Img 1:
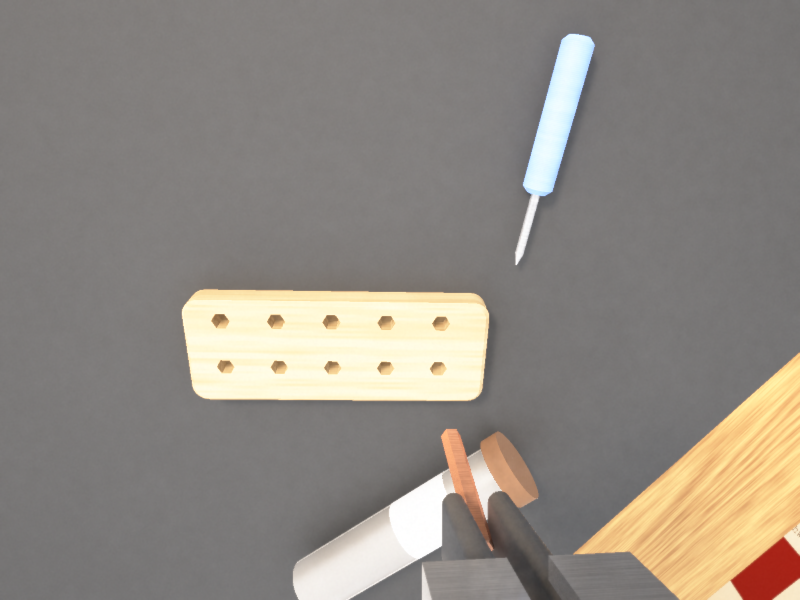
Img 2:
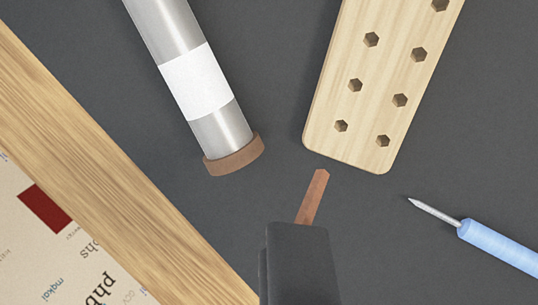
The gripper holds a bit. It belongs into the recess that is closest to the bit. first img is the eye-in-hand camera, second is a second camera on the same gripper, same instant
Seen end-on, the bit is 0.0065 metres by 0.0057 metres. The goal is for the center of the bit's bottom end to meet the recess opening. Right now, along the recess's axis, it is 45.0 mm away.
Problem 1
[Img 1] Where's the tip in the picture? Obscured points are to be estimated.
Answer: (450, 435)
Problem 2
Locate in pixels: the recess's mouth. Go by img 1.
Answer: (438, 368)
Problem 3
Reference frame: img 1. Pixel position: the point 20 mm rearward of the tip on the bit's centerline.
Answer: (461, 475)
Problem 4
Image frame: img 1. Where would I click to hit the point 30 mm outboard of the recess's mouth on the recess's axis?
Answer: (445, 411)
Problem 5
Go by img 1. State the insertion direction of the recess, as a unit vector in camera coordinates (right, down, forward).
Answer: [-0.03, -0.40, 0.92]
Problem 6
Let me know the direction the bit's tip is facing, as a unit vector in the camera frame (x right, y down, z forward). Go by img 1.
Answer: [-0.09, -0.38, 0.92]
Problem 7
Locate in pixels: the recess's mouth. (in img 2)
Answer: (340, 125)
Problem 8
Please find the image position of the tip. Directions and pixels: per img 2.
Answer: (322, 174)
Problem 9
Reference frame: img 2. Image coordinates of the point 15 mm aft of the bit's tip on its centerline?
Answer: (313, 197)
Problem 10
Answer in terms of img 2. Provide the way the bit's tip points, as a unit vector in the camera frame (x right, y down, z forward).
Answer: [0.32, -0.51, 0.80]
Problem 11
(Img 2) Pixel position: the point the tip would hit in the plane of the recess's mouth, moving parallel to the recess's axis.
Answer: (342, 126)
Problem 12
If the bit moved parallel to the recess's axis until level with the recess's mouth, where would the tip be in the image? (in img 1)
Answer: (438, 366)
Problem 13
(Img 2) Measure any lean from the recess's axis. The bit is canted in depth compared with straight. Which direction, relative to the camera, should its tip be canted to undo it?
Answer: Away from the camera
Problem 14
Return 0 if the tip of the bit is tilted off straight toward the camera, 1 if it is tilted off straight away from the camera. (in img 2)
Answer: 0
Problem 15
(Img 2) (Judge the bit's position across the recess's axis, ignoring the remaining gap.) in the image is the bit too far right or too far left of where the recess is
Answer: too far right
